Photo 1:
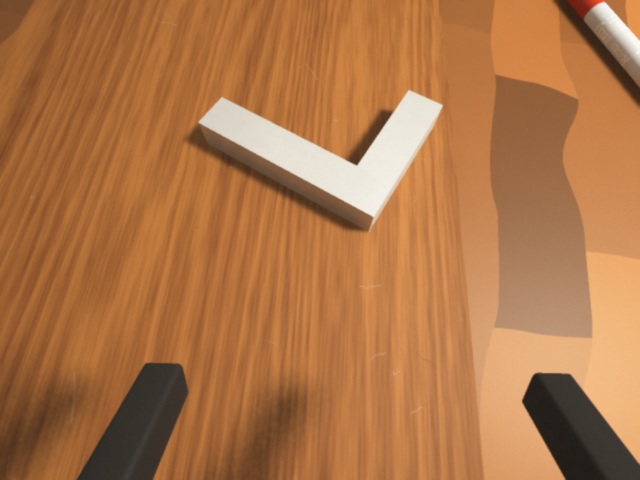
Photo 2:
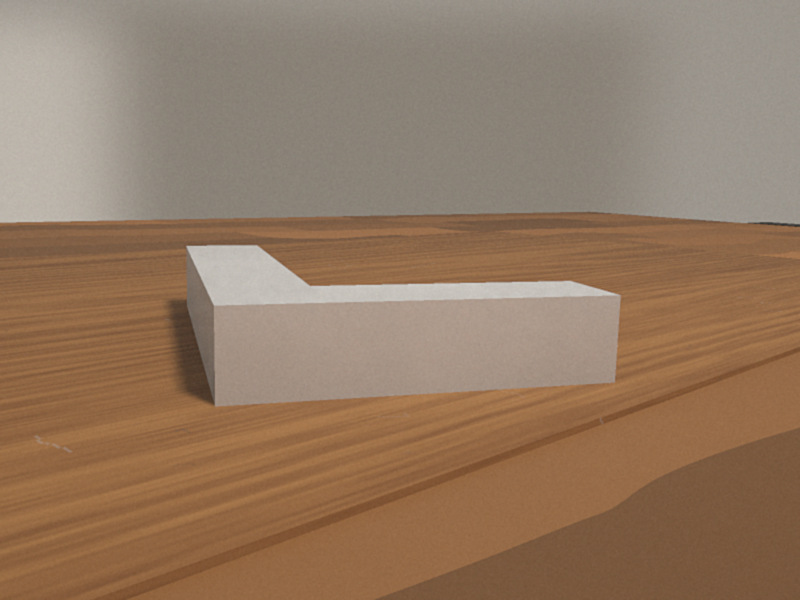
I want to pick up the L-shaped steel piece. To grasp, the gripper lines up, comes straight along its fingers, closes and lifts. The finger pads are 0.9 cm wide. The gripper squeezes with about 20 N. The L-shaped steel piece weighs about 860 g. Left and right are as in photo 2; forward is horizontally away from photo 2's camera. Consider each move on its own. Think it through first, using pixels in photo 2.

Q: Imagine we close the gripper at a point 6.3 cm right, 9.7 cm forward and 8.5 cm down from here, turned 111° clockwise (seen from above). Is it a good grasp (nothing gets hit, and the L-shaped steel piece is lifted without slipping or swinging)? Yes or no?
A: Open fingertips: (13, 313) and (368, 295)
Their height above the table: 1.5 cm
Way in: clear.
The fingers overlap it by 1.7 cm from their tips.
Width at the pads: 2.5 cm
Once gripped, the pads press on it head-on.
Weight: about 860 g
Center of mass: (312, 314)
The pads can hold that.
Answer: Yes

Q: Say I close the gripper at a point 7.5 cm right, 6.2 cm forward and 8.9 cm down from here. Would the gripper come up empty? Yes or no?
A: Open fingertips: (118, 317) and (372, 387)
Their height above the table: 1.1 cm
Way in: clear.
The fingers overlap it by 1.1 cm from their tips.
They meet a corner or a slope.
That's too steep for friction to hold.
Answer: Yes
